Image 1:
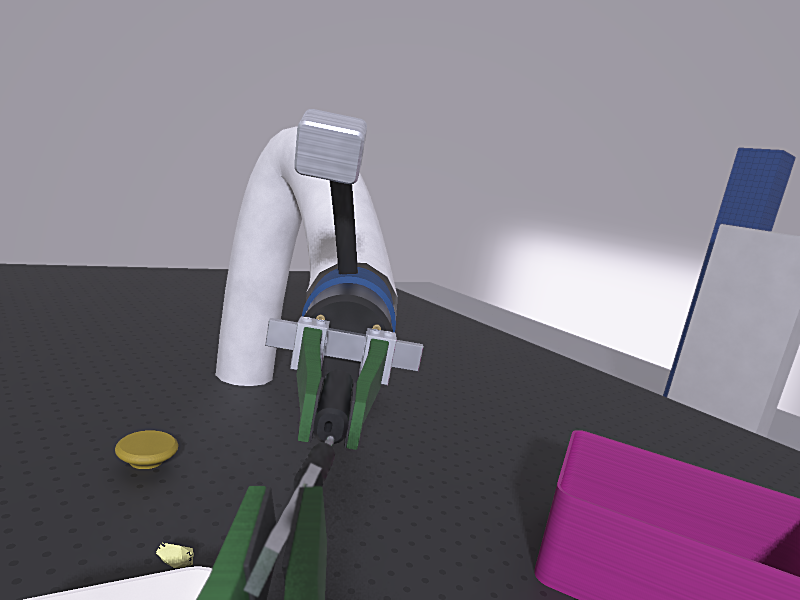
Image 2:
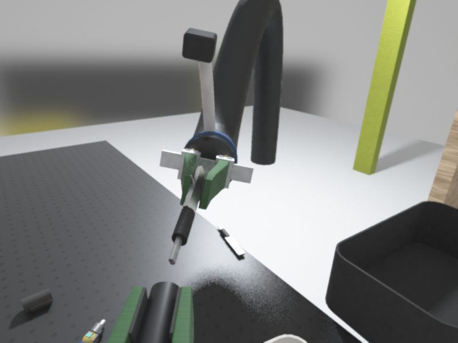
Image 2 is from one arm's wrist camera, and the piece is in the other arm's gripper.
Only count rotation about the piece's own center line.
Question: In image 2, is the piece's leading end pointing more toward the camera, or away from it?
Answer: Toward

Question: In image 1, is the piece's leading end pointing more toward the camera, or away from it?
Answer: Away

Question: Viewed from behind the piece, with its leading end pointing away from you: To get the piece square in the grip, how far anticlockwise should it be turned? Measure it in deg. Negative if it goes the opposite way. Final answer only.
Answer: 25

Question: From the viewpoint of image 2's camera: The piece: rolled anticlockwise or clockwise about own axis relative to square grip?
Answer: Anticlockwise

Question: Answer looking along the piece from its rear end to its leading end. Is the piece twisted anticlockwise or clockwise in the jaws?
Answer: Clockwise

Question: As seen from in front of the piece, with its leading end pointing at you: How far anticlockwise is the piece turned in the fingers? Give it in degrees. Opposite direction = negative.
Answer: 25
